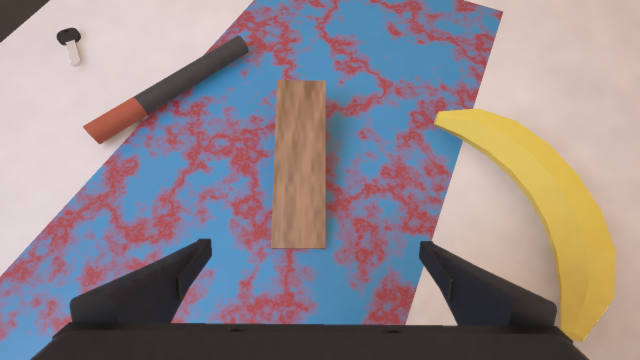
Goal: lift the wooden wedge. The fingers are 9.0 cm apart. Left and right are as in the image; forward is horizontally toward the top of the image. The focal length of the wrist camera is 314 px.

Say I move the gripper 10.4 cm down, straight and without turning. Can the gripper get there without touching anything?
No

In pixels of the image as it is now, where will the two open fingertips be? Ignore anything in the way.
[253, 285] and [376, 286]

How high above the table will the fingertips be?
-3.9 cm
